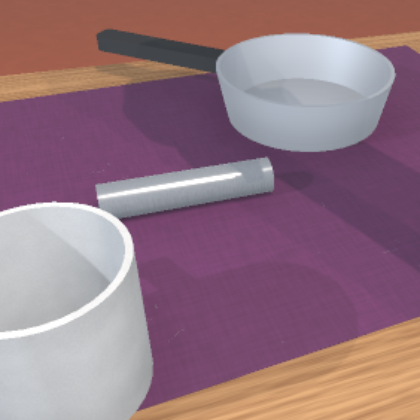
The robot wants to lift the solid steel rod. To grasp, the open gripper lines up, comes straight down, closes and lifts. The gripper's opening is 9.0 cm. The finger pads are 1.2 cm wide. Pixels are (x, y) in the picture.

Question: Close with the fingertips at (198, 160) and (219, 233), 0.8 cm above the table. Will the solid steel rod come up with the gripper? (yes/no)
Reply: yes
